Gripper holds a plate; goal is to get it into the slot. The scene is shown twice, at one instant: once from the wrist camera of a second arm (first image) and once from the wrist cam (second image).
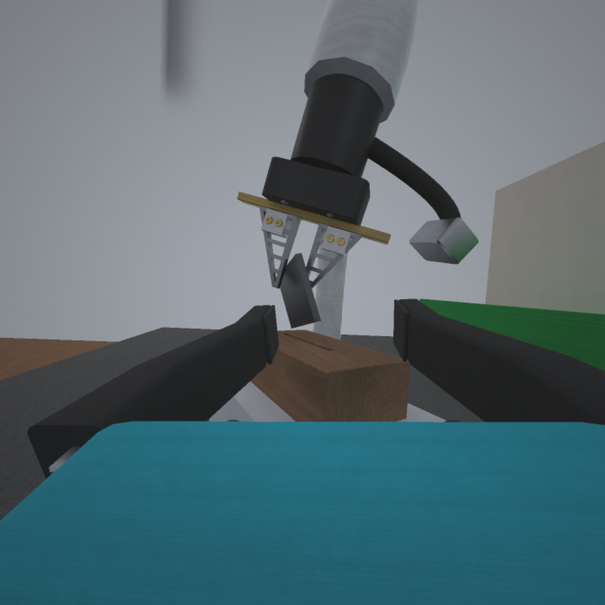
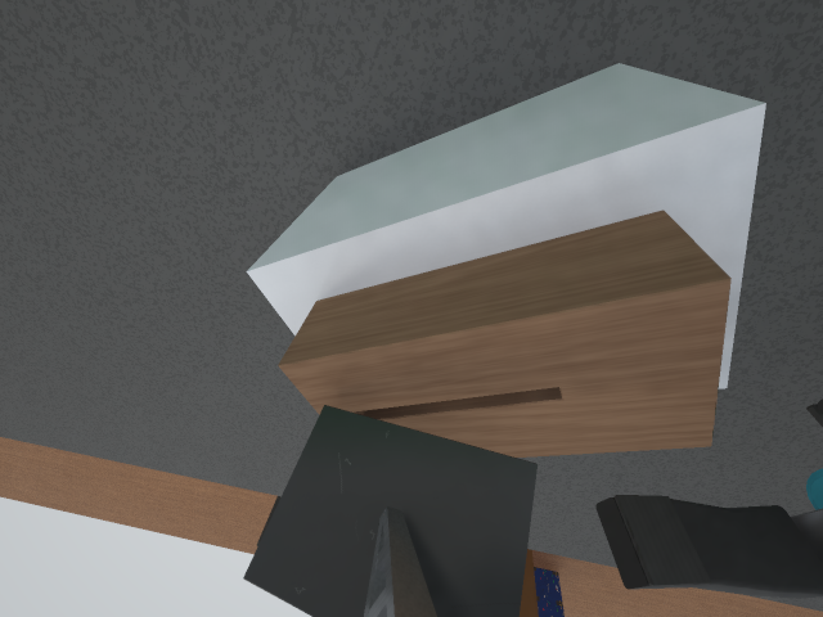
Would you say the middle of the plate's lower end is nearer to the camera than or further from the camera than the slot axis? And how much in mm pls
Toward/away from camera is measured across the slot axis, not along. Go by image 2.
0.3 mm further
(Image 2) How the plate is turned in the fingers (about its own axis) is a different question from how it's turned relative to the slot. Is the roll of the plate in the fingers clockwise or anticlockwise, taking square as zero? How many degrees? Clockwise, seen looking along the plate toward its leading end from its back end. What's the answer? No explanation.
29 deg anticlockwise
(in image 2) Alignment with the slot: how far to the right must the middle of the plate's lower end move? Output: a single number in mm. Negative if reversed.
7.7
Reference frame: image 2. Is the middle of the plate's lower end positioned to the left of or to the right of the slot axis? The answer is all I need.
left
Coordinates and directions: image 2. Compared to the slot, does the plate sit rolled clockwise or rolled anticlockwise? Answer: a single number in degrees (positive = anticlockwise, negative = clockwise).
-14
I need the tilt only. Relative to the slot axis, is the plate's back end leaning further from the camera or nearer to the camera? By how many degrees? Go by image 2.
18 deg further
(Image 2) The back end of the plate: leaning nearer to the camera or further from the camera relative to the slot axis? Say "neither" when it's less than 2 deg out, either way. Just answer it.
further
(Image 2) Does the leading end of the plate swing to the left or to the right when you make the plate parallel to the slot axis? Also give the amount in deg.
9 deg left
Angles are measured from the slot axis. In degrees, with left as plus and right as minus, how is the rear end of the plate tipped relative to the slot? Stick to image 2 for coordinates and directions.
+9°
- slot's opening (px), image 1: (305, 340)
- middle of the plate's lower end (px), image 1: (304, 325)
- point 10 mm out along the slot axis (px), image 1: (305, 327)
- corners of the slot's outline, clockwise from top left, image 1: (282, 333), (287, 333), (335, 350), (328, 350)
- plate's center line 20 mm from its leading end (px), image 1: (297, 300)
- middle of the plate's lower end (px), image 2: (420, 433)
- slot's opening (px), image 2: (449, 406)
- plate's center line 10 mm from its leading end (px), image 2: (409, 468)
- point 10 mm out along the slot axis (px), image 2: (446, 435)
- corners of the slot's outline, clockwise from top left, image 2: (354, 412), (559, 387), (562, 399), (361, 421)
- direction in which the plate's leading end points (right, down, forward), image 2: [0.32, -0.79, 0.52]
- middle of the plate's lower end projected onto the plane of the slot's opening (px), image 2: (424, 403)
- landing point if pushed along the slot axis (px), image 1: (303, 338)
